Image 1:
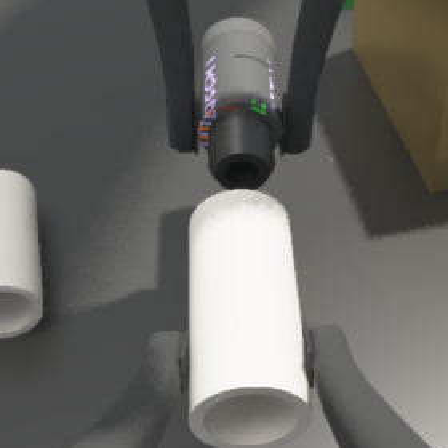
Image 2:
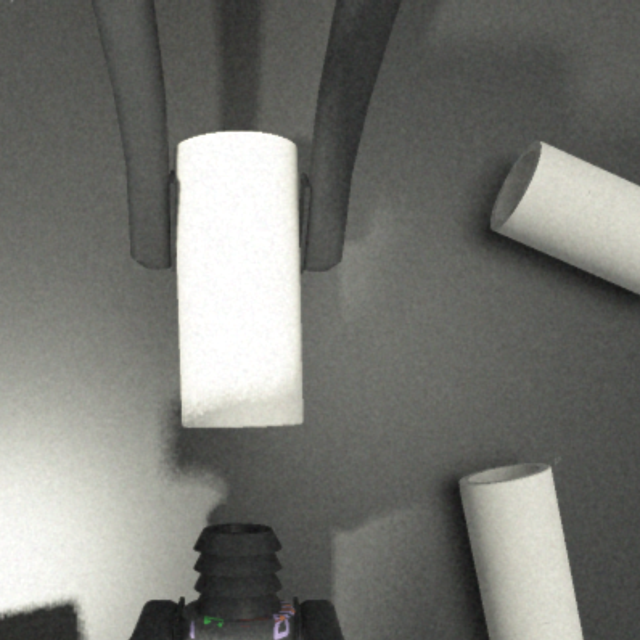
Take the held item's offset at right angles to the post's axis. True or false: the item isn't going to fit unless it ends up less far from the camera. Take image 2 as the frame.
False
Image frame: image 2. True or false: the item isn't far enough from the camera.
True
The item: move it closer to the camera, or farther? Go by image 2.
Farther
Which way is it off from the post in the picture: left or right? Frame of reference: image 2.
Right
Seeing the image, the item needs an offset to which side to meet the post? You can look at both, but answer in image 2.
The left
